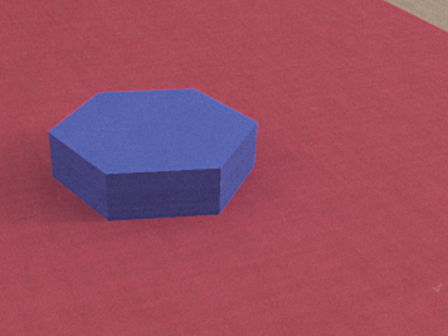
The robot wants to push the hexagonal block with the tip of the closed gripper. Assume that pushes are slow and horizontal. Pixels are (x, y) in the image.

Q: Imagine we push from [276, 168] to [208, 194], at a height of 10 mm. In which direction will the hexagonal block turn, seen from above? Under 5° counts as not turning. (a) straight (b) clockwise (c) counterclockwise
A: b
